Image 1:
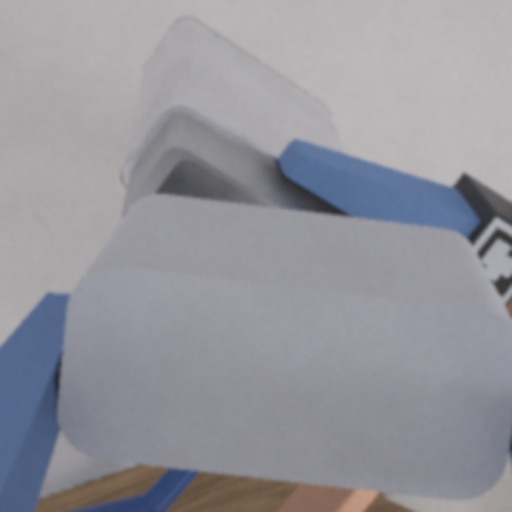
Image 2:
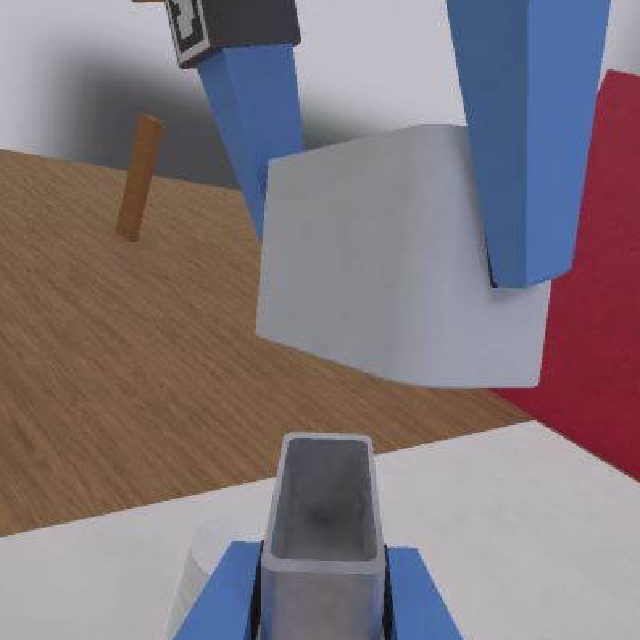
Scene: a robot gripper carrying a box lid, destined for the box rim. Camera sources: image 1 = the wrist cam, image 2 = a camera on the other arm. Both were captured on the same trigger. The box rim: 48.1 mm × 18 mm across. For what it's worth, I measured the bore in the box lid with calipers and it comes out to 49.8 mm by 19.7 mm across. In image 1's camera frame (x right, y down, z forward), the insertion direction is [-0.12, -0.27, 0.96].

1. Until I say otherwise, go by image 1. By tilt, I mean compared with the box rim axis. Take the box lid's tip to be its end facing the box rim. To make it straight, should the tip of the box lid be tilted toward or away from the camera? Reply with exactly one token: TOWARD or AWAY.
TOWARD
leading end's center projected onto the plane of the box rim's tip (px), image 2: (369, 491)
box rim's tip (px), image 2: (326, 489)
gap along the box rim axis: 24.7 mm
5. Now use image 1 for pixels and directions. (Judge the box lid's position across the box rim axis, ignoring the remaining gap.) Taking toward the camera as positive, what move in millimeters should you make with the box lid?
-5.3 mm
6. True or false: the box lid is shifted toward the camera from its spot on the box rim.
True
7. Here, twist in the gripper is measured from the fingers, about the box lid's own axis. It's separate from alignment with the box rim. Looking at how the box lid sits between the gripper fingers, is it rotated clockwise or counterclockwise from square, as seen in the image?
Clockwise
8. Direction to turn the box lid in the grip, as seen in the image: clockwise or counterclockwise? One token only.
counterclockwise
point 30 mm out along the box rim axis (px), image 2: (331, 322)
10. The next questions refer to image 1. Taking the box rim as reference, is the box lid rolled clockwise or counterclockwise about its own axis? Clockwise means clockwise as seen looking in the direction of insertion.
counterclockwise
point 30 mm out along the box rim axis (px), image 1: (267, 342)
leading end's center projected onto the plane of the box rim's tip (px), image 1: (282, 218)
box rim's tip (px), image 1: (256, 249)
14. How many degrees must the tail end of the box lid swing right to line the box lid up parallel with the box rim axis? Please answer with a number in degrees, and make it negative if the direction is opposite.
5.3
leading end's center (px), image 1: (295, 287)
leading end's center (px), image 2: (376, 356)
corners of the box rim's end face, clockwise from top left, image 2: (284, 431), (371, 434), (387, 574), (259, 570)
